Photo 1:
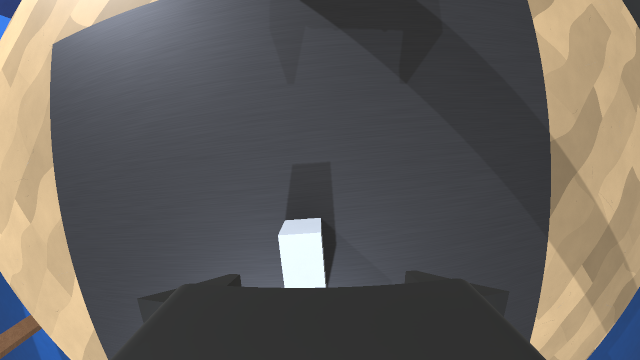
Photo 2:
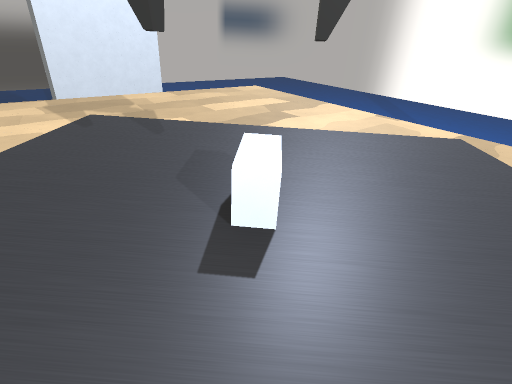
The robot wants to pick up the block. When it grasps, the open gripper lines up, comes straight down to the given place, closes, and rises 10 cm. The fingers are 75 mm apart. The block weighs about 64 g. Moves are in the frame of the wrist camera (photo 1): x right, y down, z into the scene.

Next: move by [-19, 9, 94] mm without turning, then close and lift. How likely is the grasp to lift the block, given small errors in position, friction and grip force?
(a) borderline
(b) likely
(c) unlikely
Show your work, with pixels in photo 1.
Open fingertips: [248, 254] and [345, 254]
Their height above the table: 11 mm
Way in: clear.
The fingers overlap it by 29 mm from their tips.
Width at the pads: 27 mm
Once gripped, the pads press on it head-on.
Weight: about 64 g
Center of mass: [305, 267], 6 mm horizontally from the middle of where it's gripped
The pads can hold that.
Answer: b

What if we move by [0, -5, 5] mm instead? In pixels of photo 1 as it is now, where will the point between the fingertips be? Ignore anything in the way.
[323, 274]

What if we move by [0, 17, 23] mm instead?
[322, 302]
